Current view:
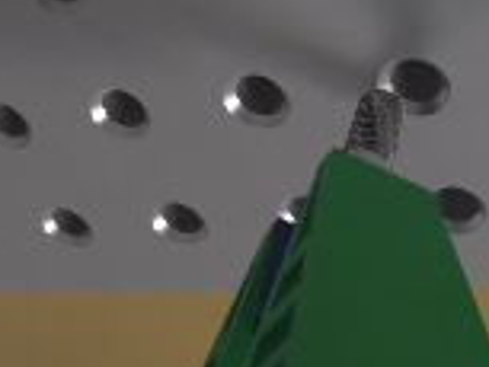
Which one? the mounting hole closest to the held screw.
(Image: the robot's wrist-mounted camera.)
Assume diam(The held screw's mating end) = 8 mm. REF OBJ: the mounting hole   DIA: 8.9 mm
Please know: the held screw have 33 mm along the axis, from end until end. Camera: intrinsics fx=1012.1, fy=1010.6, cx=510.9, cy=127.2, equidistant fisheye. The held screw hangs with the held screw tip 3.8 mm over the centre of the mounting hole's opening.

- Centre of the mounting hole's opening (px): (414, 87)
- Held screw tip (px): (382, 108)
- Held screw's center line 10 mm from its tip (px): (371, 146)
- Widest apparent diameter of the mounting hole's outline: 55 px
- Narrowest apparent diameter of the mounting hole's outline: 42 px
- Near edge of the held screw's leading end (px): (387, 89)
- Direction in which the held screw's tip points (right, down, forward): [0.07, -0.59, 0.80]
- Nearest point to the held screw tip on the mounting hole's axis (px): (409, 102)
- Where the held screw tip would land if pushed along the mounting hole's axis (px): (387, 93)
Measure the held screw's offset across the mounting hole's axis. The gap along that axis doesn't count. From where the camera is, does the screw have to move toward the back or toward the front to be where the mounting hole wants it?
front
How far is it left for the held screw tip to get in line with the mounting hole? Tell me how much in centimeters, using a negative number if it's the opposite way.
-0.39
